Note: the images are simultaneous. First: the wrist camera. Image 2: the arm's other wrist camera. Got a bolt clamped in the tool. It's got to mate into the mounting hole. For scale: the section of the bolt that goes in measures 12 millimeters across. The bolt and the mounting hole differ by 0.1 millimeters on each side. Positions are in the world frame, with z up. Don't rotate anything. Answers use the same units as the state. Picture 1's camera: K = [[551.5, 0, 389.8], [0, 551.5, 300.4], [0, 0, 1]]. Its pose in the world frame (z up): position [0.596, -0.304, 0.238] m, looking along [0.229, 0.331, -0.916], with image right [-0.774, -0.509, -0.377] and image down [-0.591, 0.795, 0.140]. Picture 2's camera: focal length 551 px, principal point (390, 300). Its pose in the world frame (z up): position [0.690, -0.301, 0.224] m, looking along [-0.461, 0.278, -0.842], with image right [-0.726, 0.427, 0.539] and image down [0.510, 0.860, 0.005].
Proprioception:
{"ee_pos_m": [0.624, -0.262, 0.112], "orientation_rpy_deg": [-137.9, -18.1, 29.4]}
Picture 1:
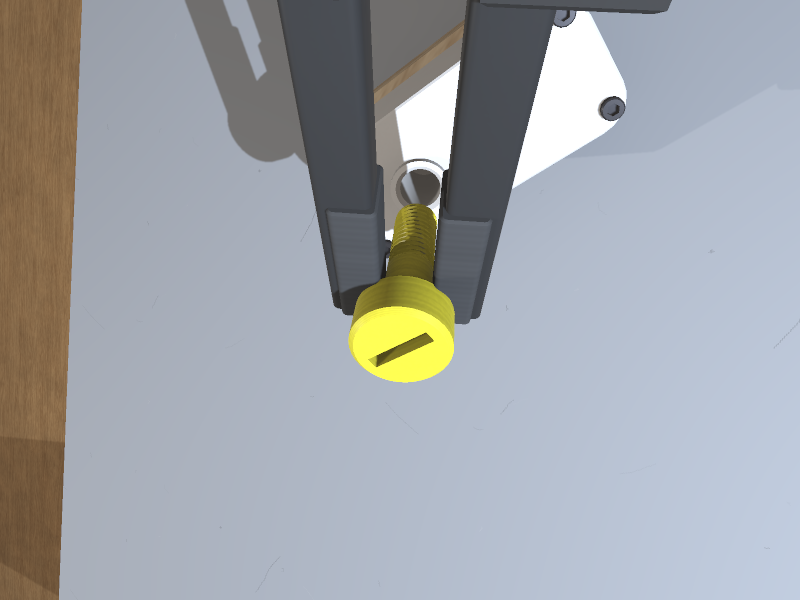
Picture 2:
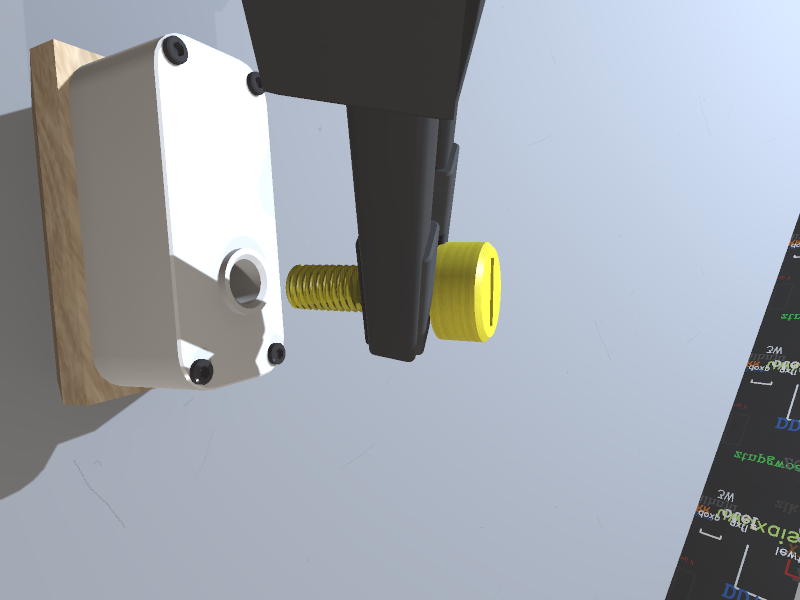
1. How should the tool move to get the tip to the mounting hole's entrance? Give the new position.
[0.631, -0.268, 0.101]
